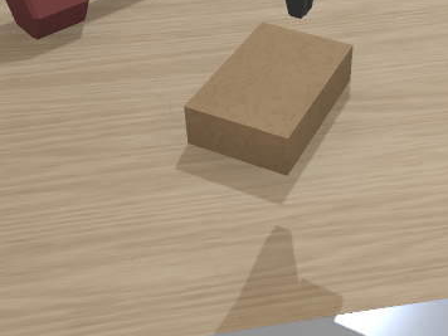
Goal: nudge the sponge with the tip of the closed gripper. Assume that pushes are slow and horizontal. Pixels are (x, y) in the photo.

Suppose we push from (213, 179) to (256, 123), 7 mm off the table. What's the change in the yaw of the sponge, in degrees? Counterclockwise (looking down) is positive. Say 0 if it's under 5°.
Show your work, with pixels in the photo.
In the photo, it goes mostly up.
The center of mass is at (273, 92). Projected to the push's height, it's at (273, 101).
The push's line passes through the center of mass.
Pushing up, through the center of mass, slides it with almost no turn.
Answer: 0
